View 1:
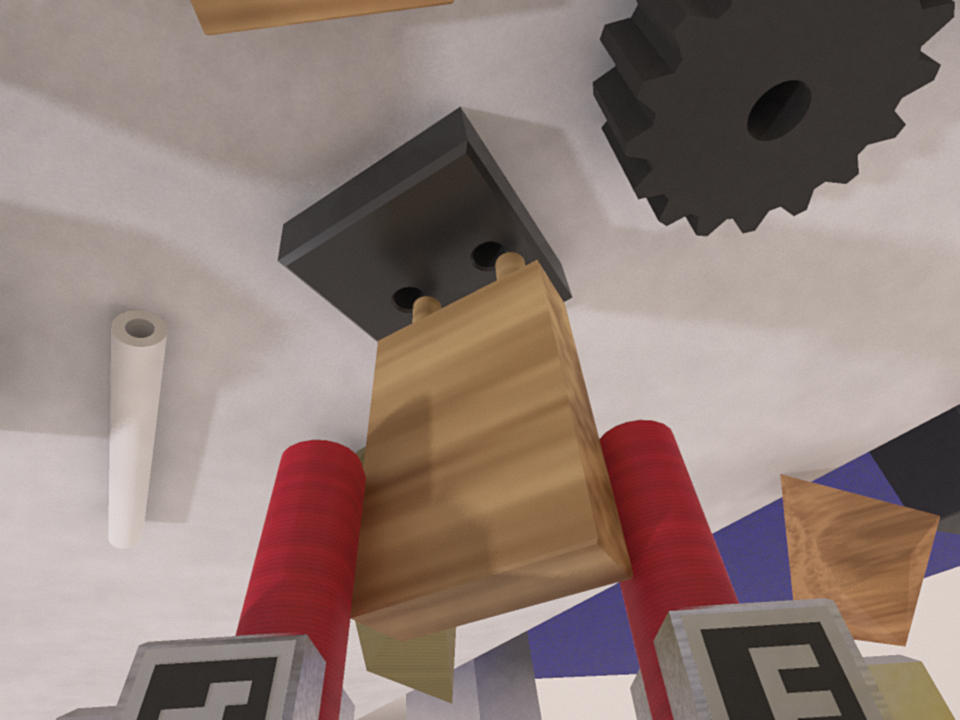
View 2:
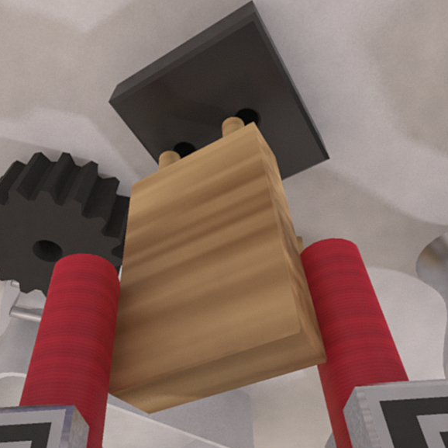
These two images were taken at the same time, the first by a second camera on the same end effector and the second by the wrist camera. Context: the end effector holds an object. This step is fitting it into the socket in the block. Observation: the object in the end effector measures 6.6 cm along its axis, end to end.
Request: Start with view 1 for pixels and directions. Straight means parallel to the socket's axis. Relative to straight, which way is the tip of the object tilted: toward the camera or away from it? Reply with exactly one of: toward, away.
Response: away
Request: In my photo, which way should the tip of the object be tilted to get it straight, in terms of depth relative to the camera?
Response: Toward the camera
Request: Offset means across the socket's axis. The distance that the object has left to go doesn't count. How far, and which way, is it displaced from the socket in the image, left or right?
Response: 3.8 mm right
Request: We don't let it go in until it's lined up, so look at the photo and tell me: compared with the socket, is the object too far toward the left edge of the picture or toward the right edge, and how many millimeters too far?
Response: Toward the right edge, 3.8 mm
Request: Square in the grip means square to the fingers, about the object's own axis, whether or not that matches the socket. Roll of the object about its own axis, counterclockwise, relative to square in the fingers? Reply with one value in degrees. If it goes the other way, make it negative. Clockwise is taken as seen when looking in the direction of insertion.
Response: 29
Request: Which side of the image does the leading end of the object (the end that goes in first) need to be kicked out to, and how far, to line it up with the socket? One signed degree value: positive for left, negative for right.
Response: 4°
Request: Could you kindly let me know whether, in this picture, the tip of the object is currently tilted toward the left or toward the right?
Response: The tip is tilted toward the right.
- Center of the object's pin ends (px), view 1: [467, 285]
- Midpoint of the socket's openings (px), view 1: [448, 279]
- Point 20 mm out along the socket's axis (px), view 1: [457, 349]
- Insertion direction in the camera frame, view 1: [-0.12, -0.78, 0.62]
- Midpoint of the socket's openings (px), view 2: [214, 137]
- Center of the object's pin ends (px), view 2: [200, 142]
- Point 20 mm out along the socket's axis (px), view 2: [213, 177]
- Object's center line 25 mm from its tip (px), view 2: [204, 204]
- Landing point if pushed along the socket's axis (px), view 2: [200, 137]
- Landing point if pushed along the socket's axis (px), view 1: [466, 277]
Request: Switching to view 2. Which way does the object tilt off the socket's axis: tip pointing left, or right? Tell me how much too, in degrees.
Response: Left, 5 deg
